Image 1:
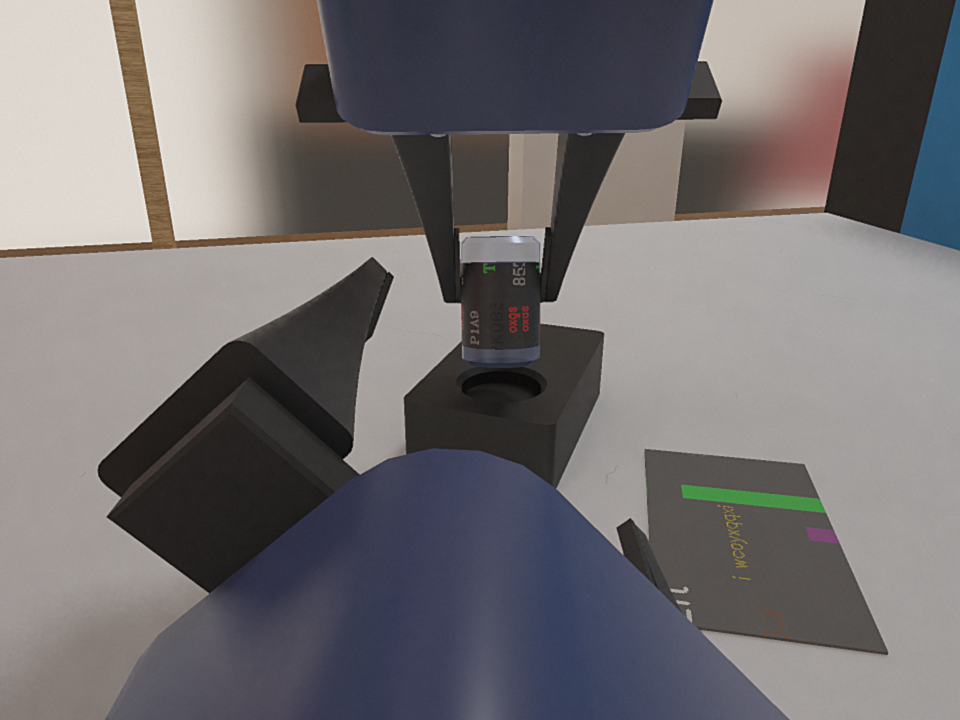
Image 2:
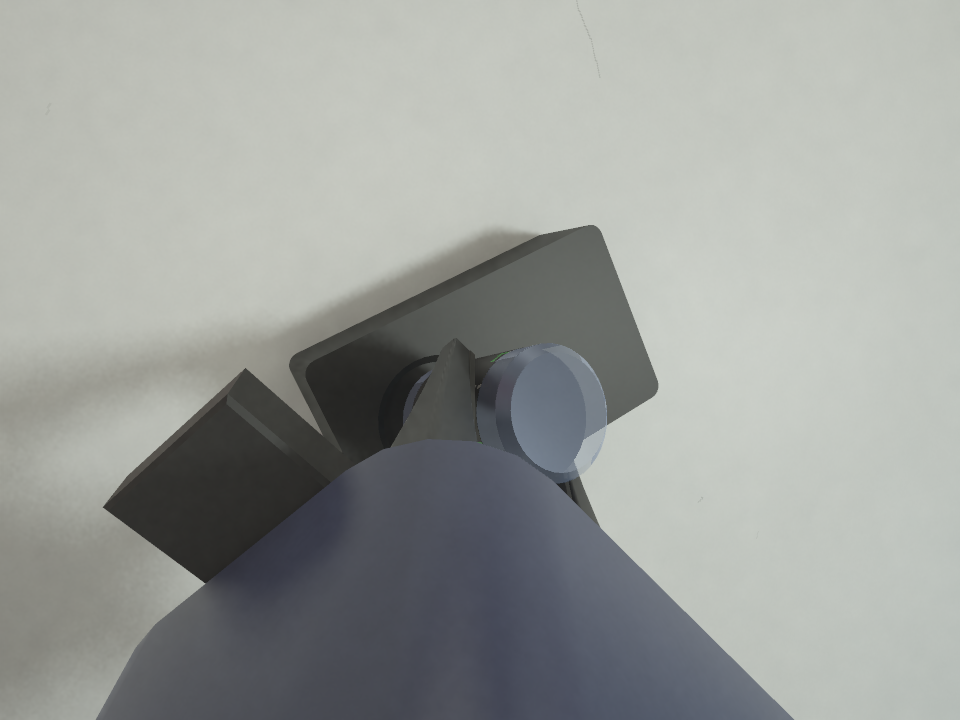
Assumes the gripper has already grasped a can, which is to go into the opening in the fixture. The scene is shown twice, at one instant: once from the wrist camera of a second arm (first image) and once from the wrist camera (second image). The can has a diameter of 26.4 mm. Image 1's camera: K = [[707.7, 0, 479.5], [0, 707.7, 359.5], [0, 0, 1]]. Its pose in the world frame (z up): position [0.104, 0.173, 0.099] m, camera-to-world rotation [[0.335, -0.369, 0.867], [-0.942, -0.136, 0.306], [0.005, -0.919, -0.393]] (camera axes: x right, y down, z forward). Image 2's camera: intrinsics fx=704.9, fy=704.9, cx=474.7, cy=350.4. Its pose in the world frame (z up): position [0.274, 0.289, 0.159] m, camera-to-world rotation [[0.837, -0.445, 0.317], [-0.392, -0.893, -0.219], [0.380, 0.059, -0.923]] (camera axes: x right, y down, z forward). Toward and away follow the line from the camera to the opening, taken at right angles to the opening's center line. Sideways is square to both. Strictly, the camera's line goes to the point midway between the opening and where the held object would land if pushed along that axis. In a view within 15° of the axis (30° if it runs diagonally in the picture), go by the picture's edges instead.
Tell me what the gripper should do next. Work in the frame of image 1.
Swing the can's rear end 14 degrees toward the camera, pivoting on its leading end. Then guide it straight in.
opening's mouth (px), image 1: (501, 382)
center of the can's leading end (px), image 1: (501, 362)
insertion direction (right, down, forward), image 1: [0.00, 0.92, 0.39]
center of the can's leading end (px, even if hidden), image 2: (449, 421)
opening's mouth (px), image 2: (440, 418)
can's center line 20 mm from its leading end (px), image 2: (495, 417)
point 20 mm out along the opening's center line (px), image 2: (470, 431)
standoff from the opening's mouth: 7.3 mm
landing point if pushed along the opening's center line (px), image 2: (439, 417)
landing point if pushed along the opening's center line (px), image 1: (500, 382)
